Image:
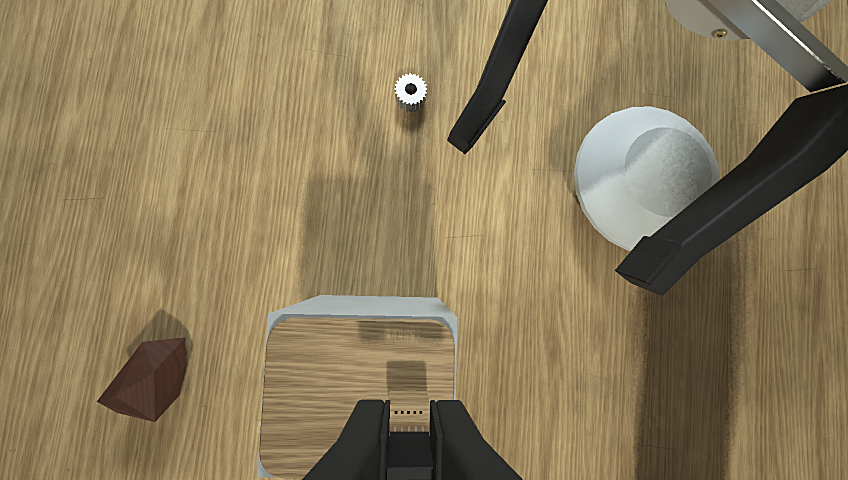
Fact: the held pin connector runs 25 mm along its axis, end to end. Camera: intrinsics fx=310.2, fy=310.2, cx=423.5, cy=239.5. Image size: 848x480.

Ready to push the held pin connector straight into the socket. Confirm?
Yes. It's lined up and straight, so slide it straight in.
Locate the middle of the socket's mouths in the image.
(408, 412)
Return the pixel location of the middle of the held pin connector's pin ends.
(408, 427)
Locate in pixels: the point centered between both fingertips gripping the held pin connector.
(409, 434)
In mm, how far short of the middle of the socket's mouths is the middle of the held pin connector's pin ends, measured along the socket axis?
12.2 mm
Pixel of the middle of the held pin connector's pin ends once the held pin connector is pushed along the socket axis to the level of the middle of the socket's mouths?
(408, 412)
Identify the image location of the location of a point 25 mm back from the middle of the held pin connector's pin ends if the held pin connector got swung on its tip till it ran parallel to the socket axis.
(409, 472)
